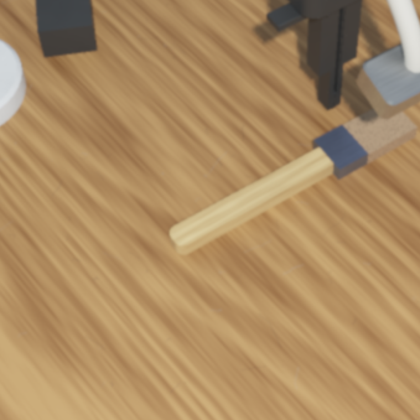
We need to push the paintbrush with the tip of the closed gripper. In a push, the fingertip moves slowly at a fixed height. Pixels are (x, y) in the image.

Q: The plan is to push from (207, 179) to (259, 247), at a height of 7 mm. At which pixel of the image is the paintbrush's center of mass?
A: (309, 169)

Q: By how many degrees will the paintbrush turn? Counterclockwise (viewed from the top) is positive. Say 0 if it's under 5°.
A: 25
